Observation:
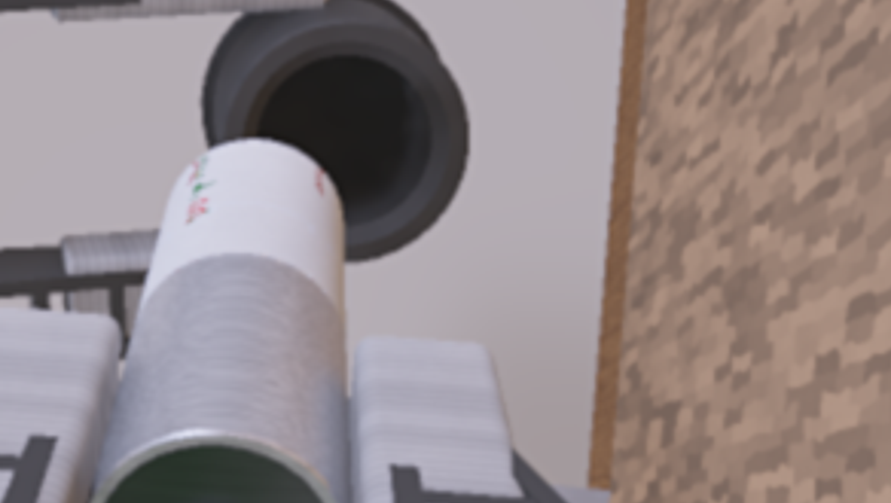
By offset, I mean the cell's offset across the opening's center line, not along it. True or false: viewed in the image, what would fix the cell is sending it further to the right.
True
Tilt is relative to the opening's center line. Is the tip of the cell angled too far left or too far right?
Too far right
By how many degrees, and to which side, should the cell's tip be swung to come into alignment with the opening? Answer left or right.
6 degrees, left
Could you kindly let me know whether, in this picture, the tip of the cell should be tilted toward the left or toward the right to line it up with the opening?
The tip should be tilted toward the left.
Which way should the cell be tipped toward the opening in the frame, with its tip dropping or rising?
dropping
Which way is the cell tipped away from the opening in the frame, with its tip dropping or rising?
rising
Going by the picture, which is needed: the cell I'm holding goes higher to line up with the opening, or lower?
higher
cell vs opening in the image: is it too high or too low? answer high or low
low
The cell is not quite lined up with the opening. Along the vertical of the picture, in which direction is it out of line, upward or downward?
Downward
